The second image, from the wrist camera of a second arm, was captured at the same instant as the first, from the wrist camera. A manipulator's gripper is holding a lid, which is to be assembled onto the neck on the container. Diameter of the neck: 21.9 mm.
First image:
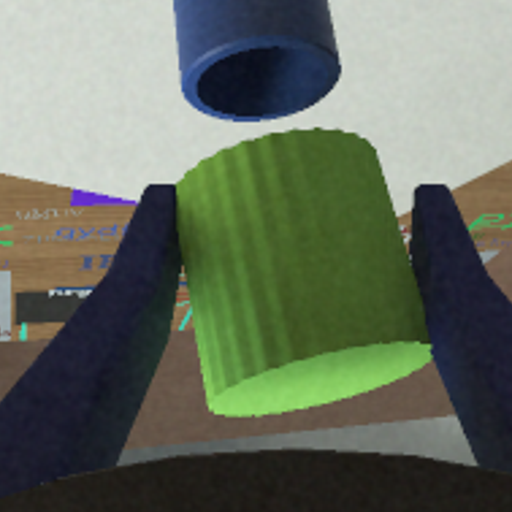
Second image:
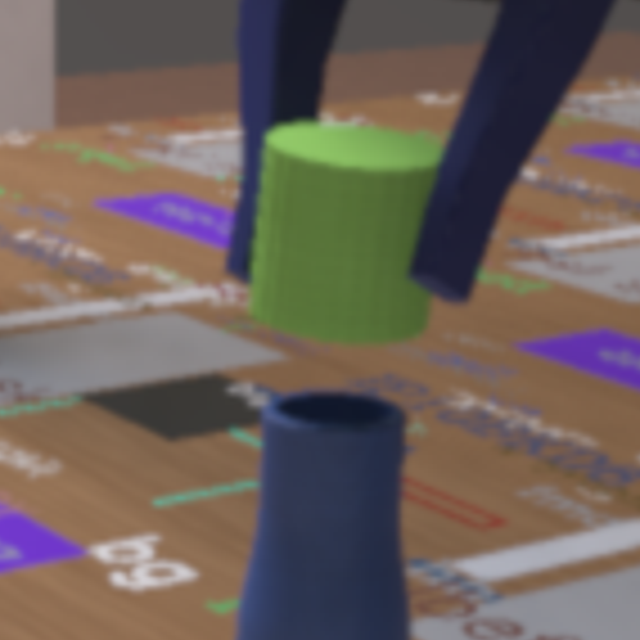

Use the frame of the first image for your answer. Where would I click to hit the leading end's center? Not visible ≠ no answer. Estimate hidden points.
x=275, y=180

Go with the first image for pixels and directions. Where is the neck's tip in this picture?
x=262, y=83

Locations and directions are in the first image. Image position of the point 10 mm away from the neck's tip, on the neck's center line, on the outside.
x=271, y=148

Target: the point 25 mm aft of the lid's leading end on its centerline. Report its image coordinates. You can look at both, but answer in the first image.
x=322, y=375

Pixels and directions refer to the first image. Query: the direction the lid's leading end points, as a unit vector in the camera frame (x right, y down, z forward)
[-0.23, -0.85, 0.48]

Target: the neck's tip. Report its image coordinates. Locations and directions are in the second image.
x=334, y=408

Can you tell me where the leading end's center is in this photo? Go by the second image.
x=338, y=315

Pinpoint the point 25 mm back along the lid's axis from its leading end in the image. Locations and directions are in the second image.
x=357, y=150

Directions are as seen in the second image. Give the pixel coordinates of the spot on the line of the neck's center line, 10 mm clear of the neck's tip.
x=337, y=344

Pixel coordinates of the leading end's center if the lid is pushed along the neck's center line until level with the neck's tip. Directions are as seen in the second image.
x=333, y=409

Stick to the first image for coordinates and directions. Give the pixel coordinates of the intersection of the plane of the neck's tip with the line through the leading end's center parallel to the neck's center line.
x=261, y=84

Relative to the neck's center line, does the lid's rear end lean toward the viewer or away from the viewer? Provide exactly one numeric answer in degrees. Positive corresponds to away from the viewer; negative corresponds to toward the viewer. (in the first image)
0

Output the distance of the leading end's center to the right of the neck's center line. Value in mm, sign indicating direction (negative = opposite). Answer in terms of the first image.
-0.1
